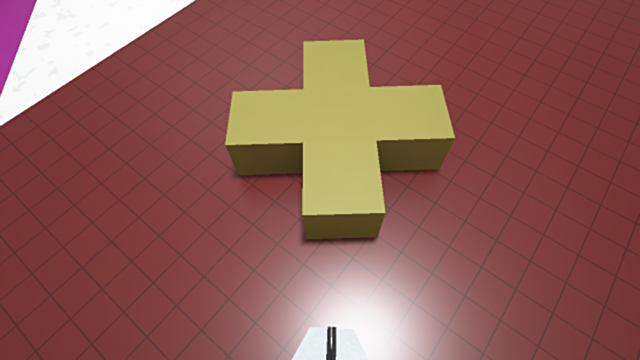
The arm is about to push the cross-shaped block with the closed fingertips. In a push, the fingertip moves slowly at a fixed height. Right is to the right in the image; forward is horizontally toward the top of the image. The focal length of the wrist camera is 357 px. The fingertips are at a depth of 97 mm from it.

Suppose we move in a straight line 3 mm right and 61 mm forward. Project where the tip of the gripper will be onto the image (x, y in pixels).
(336, 162)

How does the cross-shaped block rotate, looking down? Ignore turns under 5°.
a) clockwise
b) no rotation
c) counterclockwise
b

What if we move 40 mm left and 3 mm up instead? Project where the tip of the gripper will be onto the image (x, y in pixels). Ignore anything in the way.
(182, 348)

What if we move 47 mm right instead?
(504, 348)
